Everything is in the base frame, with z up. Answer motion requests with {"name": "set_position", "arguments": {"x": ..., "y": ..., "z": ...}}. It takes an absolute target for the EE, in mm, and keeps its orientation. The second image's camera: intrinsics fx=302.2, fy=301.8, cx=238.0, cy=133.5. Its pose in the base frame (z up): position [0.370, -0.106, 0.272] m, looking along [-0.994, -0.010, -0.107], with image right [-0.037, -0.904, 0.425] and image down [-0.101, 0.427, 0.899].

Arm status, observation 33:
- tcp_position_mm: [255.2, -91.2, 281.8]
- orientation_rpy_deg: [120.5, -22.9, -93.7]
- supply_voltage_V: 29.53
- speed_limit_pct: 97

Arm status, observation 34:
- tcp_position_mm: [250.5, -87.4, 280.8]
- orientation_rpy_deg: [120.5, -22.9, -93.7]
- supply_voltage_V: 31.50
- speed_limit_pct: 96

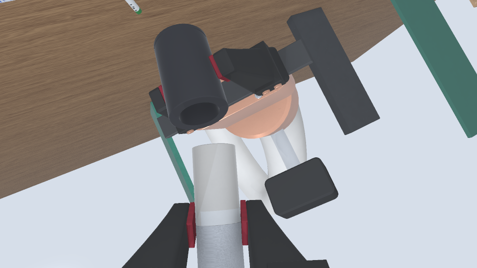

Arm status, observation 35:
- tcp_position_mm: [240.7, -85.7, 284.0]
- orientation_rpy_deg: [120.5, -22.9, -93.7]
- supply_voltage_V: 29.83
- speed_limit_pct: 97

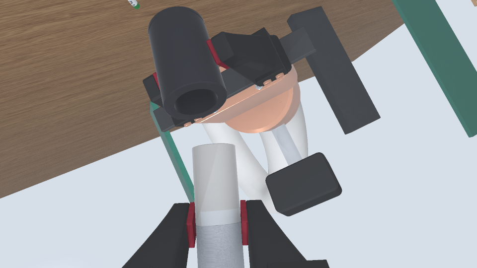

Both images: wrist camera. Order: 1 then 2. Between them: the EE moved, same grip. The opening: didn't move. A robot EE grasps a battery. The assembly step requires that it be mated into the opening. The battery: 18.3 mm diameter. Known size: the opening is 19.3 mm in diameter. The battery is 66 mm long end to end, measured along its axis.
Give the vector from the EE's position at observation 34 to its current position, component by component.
[-9.8, 1.7, 3.2]
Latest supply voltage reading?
29.83 V
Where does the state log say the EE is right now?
[240.7, -85.7, 284.0]
